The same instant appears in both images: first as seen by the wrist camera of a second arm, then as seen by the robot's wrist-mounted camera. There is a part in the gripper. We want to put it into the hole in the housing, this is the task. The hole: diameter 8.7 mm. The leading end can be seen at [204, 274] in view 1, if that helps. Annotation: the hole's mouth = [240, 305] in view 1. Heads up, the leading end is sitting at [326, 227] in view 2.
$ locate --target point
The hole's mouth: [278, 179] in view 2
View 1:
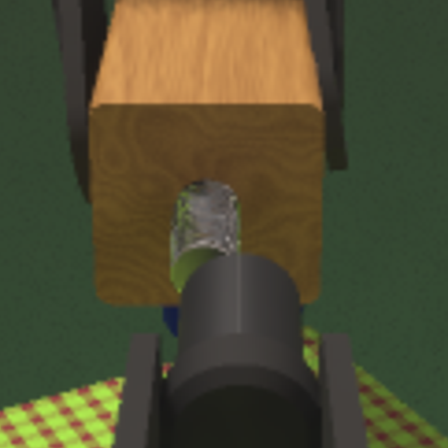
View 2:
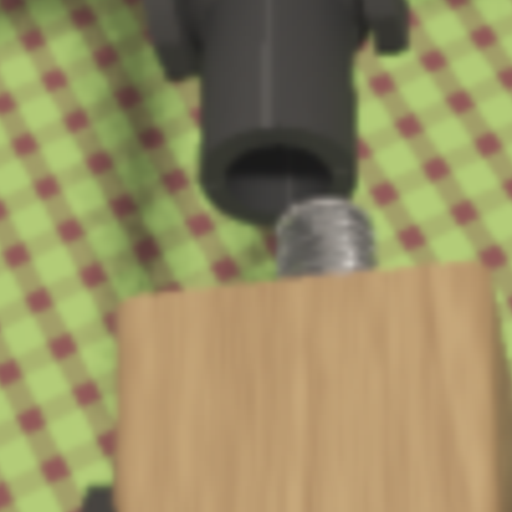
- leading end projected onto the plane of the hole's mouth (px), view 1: [203, 302]
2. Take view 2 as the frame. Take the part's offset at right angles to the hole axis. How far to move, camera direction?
0.9 mm away from the camera.
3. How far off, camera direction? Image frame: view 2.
0.9 mm too close to the camera.
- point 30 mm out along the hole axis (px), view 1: [240, 172]
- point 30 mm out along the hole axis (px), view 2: [278, 498]
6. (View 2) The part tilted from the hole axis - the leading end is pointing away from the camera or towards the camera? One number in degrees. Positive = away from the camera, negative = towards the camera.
0.0
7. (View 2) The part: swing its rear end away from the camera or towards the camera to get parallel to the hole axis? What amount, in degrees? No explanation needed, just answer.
0.0°
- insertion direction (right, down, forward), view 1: [0.00, 0.45, -0.89]
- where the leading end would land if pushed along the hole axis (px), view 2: [325, 171]
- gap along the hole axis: 5.7 mm
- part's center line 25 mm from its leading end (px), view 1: [208, 167]
